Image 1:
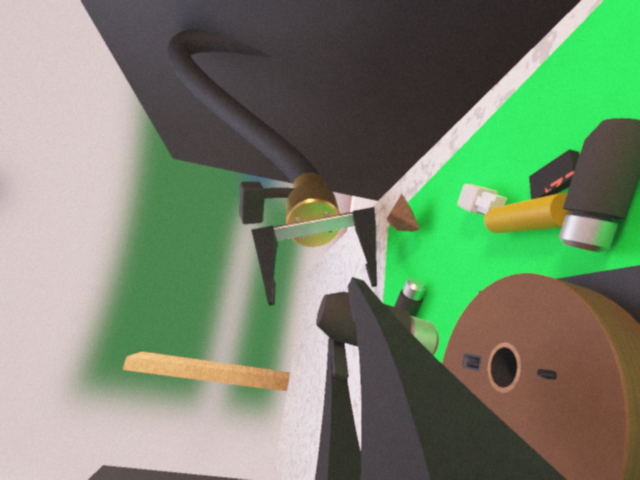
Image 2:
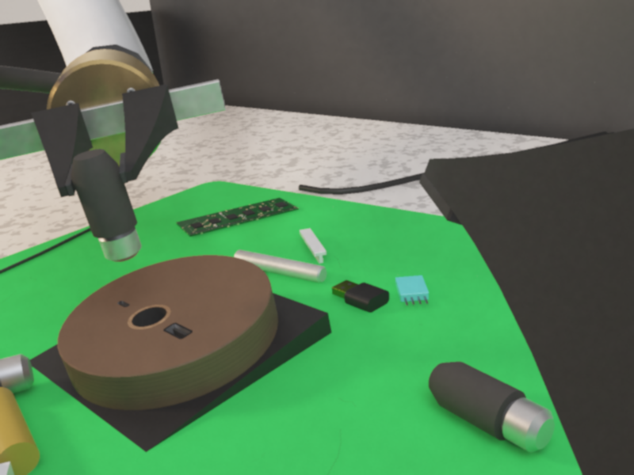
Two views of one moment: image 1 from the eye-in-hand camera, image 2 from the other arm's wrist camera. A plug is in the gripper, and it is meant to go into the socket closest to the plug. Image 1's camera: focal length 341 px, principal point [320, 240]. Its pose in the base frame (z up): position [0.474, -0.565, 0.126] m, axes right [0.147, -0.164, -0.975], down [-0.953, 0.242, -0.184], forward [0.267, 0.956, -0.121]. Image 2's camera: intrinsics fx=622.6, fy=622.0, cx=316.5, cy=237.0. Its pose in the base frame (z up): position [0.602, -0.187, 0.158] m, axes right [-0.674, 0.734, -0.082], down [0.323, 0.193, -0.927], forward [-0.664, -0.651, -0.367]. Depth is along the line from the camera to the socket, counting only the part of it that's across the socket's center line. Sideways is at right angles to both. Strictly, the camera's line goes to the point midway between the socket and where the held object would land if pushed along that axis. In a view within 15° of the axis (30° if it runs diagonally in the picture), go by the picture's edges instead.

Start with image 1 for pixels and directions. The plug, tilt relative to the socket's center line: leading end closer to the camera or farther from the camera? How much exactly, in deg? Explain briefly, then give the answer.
If it were straight, the plug would be seen about 63° from end-on
It's seen about 63° from end-on
Its tail end leans 63 - 63 = 0°
Final answer: 0°
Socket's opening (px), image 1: [503, 366]
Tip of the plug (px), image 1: [431, 343]
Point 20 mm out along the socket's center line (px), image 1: [459, 354]
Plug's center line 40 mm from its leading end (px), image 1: [339, 315]
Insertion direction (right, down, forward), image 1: [0.95, 0.29, 0.09]
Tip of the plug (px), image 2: [125, 255]
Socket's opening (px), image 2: [149, 316]
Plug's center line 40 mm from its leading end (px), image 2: [95, 172]
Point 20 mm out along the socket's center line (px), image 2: [137, 280]
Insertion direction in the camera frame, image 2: [0.16, 0.88, 0.44]
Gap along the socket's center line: 33.3 mm
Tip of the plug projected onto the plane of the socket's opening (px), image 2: [145, 317]
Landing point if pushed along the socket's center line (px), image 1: [505, 364]
